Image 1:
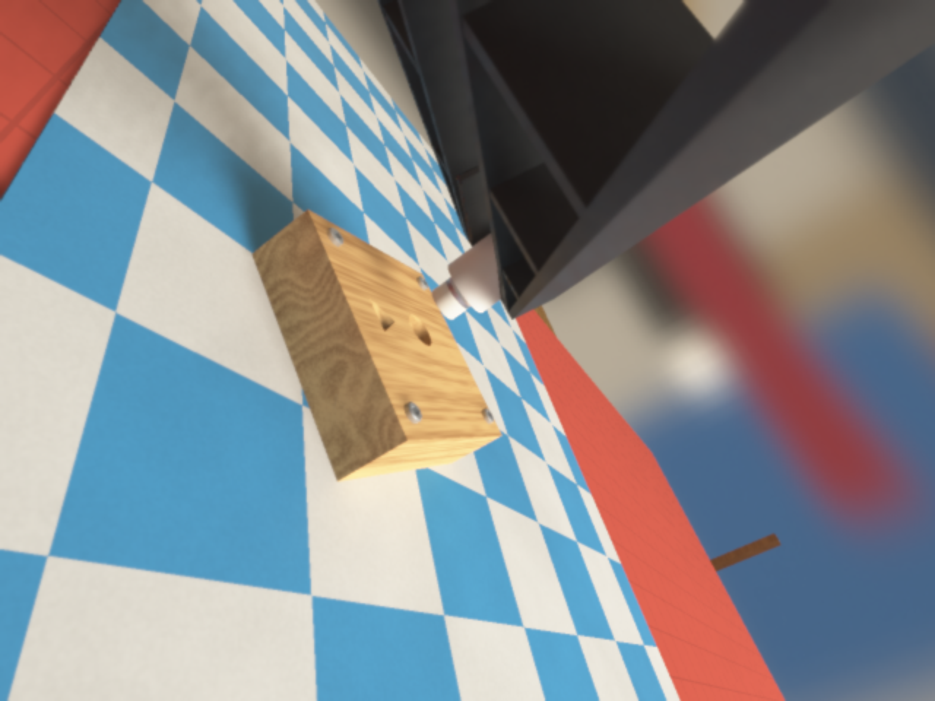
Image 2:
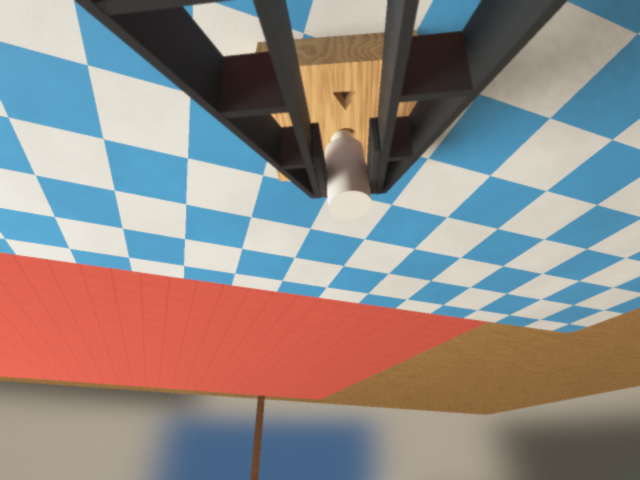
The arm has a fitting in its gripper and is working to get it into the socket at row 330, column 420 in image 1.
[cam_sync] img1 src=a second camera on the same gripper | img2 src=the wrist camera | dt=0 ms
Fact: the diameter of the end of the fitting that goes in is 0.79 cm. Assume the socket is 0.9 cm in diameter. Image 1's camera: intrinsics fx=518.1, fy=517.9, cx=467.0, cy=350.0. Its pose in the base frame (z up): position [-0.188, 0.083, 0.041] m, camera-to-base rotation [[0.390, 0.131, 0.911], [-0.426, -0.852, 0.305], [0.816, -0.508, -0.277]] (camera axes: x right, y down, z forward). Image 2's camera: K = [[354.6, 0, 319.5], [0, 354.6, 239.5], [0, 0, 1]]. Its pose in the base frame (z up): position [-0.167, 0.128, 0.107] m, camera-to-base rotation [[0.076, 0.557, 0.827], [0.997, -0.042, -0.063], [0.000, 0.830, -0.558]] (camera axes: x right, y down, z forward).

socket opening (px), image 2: (345, 137)
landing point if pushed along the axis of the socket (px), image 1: (405, 329)

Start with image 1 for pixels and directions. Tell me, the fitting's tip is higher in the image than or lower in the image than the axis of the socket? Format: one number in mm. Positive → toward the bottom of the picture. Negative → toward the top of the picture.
-2.1
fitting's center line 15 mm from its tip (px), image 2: (346, 170)
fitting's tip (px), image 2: (342, 138)
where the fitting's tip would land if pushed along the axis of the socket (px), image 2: (341, 119)
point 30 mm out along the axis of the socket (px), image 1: (522, 263)

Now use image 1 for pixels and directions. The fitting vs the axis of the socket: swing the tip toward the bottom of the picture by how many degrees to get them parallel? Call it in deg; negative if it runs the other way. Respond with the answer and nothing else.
-2

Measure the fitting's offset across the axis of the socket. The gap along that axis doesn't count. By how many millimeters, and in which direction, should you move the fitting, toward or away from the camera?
8.2 mm away from the camera
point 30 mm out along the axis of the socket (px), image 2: (349, 197)
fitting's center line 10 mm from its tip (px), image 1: (477, 279)
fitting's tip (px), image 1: (441, 305)
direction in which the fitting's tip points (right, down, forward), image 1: [-0.80, 0.54, 0.26]
